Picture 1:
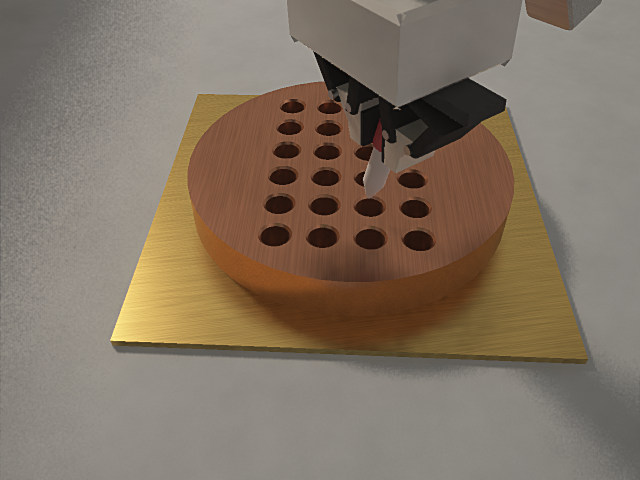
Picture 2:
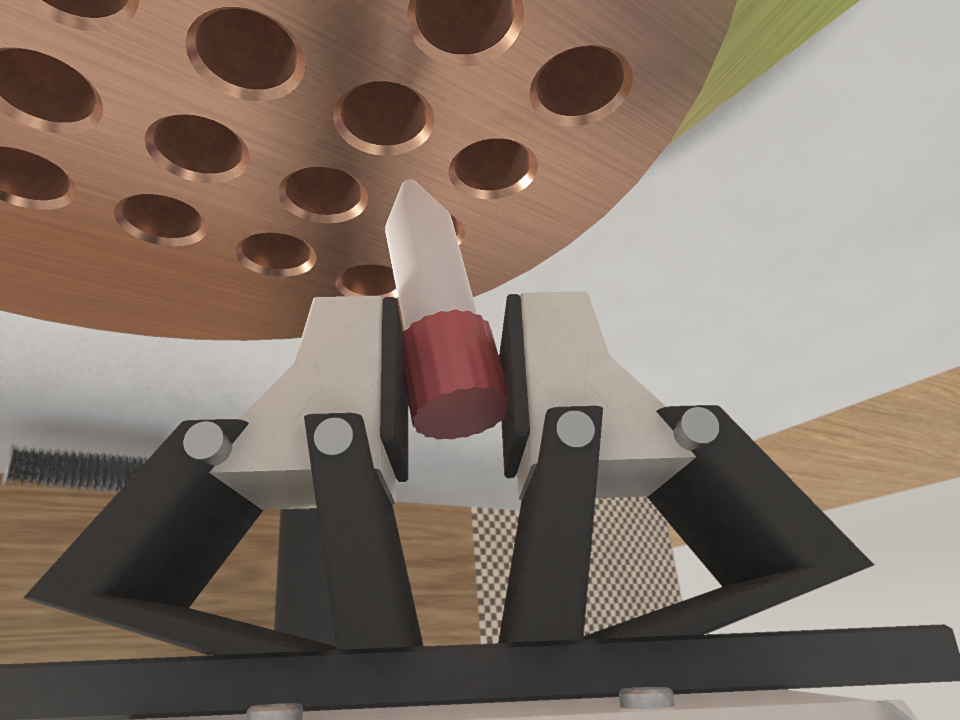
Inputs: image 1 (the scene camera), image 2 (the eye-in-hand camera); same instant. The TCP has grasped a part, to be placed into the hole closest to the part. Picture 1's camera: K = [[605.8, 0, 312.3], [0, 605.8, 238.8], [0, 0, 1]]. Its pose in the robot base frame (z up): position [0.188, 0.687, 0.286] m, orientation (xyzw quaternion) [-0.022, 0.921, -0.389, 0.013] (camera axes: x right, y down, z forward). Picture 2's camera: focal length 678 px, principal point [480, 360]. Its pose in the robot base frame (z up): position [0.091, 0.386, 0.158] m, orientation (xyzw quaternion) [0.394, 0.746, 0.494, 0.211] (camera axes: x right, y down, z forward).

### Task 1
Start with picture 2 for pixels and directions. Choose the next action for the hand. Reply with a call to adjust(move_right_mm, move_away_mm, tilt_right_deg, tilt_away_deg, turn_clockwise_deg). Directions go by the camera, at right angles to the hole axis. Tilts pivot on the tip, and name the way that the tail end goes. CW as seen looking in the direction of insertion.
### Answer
adjust(-4.1, -4.0, -7, 9, 0)

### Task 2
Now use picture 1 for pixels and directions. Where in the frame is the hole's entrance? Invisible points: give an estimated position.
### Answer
[369, 205]

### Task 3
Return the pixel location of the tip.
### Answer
[368, 196]

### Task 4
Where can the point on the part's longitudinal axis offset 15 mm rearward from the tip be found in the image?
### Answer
[376, 175]

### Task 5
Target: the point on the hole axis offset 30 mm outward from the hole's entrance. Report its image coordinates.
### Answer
[373, 162]

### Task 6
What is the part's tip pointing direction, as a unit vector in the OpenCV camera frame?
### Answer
[-0.19, 0.68, 0.71]

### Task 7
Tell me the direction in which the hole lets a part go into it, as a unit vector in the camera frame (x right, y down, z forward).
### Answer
[0.01, 0.72, 0.70]

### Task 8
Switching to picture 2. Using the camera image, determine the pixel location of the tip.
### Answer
[409, 185]

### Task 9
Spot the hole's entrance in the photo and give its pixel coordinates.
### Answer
[384, 120]

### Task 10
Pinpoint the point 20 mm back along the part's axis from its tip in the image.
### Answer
[428, 268]

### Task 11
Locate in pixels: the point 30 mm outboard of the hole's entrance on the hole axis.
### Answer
[387, 260]

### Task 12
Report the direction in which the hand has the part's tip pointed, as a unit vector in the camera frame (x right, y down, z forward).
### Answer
[-0.21, -0.82, 0.54]

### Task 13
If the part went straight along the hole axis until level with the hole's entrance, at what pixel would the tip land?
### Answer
[407, 136]

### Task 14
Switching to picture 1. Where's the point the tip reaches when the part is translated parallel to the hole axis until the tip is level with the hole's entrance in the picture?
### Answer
[367, 212]
